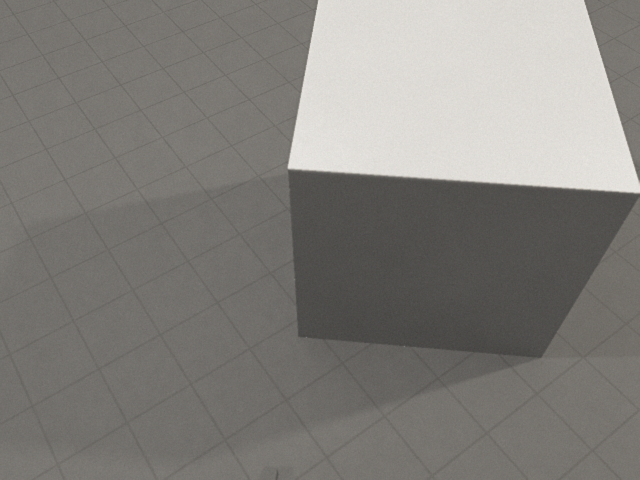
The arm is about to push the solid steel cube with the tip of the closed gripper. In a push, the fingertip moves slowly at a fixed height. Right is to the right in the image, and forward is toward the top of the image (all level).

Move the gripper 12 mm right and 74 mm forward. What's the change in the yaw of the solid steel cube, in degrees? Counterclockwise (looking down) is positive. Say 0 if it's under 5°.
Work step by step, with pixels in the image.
The push goes from (278, 478) to (334, 197).
In the image, it goes mostly up.
The center of mass is at (433, 176). Projected to the push's height, it's at (423, 225).
The push's line passes left of the center of mass.
Pushing up, left of the center of mass, turns it clockwise.
Answer: -36
